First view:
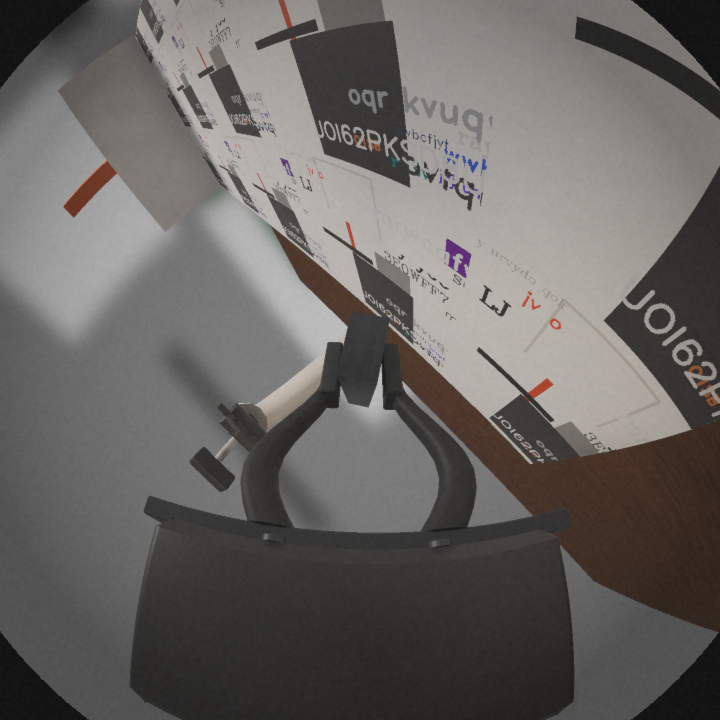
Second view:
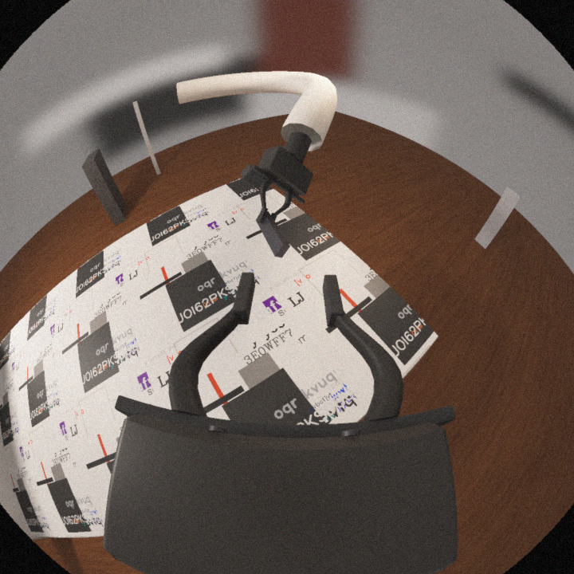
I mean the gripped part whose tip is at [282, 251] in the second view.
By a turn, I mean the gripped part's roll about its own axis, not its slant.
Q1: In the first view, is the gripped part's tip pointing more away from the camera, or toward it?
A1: away
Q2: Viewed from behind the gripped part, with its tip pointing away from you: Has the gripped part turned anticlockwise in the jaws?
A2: no
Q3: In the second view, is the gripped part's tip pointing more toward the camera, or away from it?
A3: toward
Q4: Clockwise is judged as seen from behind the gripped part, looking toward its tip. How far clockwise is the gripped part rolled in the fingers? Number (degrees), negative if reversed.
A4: 10
